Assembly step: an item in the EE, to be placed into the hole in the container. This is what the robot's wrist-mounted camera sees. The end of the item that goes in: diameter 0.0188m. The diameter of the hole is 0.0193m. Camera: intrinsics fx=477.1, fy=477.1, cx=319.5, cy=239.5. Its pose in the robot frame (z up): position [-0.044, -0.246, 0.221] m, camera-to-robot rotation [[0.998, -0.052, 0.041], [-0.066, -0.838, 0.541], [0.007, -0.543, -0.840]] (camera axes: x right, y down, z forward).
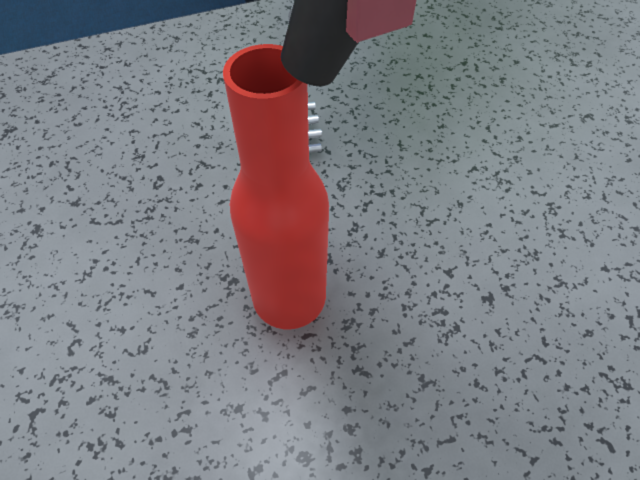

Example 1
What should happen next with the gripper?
Tilt the item's top 21° left and 2° away from the camera, pivoting on its lower end. Move the item 11.7 mm left and 2.6 mm away from the camera. Then slide it straight in.
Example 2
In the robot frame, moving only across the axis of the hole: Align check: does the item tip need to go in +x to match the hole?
no
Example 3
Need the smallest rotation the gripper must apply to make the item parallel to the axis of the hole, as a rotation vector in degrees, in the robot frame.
[-2, -21, 0]
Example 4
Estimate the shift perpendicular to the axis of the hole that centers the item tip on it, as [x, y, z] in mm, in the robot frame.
[-11.7, 2.5, 0.0]
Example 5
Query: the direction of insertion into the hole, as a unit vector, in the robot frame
[0.00, 0.00, -1.00]
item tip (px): [308, 65]
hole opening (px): [265, 69]
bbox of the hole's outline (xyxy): [229, 48, 300, 93]
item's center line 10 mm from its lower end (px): [322, 33]
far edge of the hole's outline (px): [264, 48]
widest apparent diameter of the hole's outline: 71 px
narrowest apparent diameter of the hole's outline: 45 px
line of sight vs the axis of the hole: 53°
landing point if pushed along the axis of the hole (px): [308, 74]
